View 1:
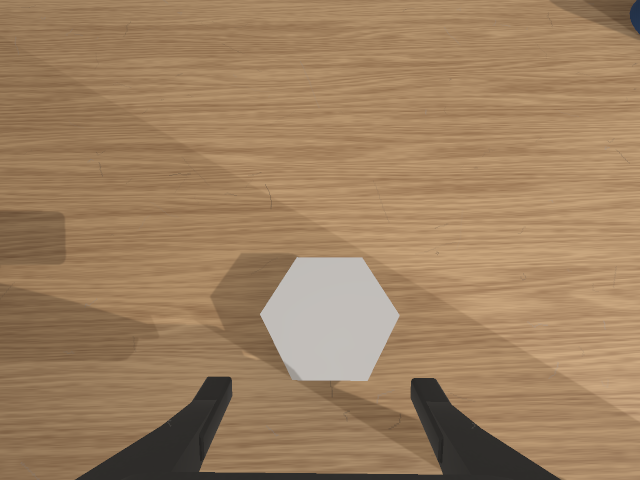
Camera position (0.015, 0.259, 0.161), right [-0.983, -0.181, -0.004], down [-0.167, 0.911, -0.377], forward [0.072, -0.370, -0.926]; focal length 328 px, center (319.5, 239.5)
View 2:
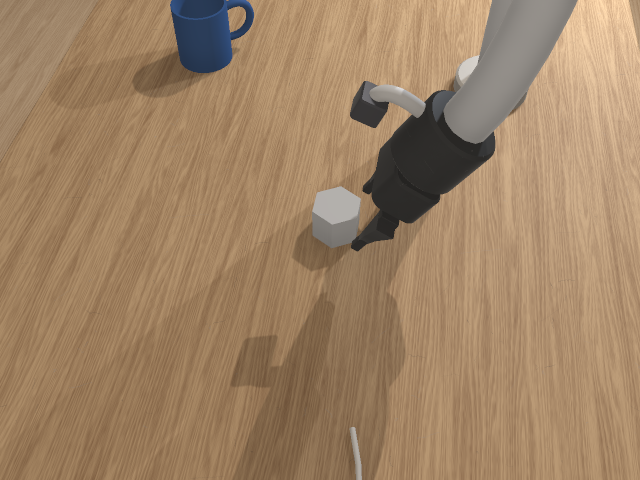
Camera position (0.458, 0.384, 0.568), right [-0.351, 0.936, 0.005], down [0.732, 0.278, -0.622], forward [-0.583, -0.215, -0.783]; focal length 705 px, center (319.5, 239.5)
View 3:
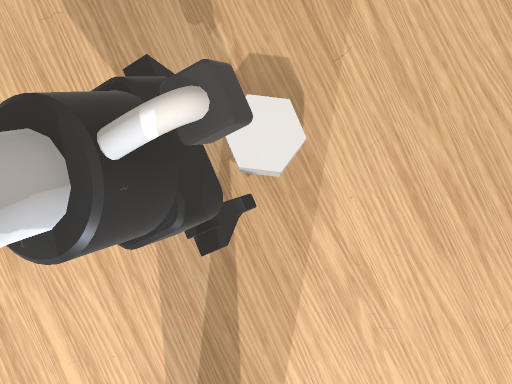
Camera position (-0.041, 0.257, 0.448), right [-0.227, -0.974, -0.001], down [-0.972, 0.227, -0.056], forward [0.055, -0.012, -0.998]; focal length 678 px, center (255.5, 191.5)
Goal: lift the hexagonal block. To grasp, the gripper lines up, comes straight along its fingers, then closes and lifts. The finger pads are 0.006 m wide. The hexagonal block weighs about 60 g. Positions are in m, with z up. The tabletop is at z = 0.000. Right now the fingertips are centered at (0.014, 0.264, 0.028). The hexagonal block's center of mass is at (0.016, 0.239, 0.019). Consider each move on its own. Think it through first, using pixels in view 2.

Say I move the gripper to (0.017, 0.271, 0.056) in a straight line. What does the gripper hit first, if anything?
Path of the gripper's tip: (360, 217) to (368, 202)
Height above the table: 0.028 m to 0.056 m
Nothing is in the way.
Answer: Nothing

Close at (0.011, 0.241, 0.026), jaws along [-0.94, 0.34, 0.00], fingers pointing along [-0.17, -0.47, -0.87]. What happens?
Open fingertips: (318, 228) and (360, 191)
Their height above the table: 0.026 m
Way in: clear.
The fingers overlap it by 0.015 m from their tips.
Width at the pads: 0.044 m
Once gripped, the pads press on it head-on.
Weight: about 60 g
Center of mass: (336, 217)
The pads can hold that.
Answer: It's held firmly, and lifts cleanly.
